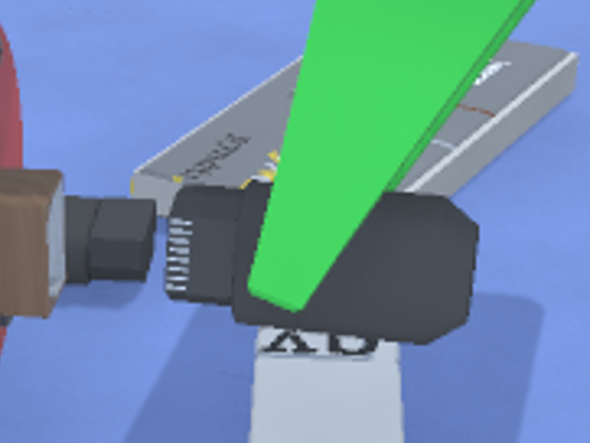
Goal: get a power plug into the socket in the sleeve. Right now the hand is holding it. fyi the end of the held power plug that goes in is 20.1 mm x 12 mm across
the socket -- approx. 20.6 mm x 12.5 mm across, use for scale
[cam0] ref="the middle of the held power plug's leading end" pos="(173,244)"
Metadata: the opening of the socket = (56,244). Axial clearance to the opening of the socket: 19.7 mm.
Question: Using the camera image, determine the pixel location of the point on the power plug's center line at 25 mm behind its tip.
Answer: (317,259)
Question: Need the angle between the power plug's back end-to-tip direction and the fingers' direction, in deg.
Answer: 73
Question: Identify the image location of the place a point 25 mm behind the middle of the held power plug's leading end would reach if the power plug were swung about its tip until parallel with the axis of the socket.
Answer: (318,254)
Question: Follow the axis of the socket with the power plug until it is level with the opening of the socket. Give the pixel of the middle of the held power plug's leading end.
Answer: (65,237)
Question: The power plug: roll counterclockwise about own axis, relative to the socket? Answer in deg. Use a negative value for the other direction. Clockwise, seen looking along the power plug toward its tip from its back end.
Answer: -12
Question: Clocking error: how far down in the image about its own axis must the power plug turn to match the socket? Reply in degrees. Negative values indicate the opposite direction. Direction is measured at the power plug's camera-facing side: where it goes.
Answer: 12
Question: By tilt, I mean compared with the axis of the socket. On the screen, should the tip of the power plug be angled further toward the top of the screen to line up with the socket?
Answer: No
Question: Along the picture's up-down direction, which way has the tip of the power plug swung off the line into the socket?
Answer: Upward
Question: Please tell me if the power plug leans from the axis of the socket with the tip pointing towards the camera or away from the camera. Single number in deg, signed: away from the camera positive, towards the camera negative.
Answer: 3
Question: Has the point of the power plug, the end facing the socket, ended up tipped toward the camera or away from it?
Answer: Away from it
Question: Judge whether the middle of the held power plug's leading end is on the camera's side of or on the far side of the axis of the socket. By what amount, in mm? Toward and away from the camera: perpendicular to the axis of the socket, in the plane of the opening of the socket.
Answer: Can't tell exactly from this view: probably between 2 mm to the far side and 14 mm to the far side. A closer look or another angle would help.
